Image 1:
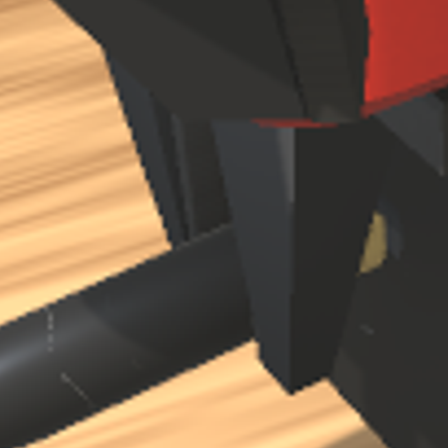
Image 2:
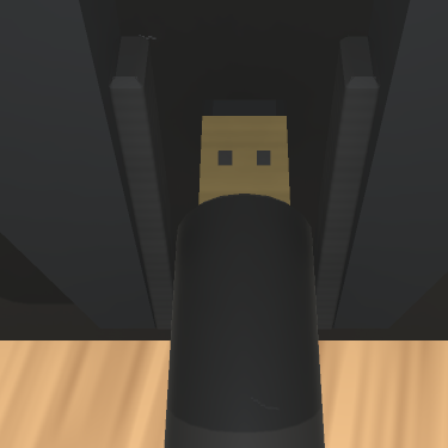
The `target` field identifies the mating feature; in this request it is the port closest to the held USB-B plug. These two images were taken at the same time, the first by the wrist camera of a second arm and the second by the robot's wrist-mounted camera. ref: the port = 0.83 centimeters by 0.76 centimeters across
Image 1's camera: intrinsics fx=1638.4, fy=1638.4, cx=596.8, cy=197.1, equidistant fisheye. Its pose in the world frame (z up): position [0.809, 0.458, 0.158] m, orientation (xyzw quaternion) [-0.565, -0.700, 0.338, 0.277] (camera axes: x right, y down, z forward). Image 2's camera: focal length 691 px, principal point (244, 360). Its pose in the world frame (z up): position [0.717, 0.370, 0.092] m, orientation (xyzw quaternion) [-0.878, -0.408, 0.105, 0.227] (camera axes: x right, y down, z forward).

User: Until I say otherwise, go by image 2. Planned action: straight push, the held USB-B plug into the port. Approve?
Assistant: Yes. It's lined up and straight, so slide it straight in.
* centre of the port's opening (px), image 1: (382, 219)
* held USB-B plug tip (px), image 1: (368, 225)
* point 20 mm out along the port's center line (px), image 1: (226, 289)
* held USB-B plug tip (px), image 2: (244, 143)
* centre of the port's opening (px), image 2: (244, 130)
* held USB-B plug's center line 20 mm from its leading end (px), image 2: (244, 311)
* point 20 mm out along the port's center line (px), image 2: (244, 293)
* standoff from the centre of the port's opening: 1.9 mm
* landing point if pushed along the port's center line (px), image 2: (244, 129)
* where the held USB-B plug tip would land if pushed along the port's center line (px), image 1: (382, 218)
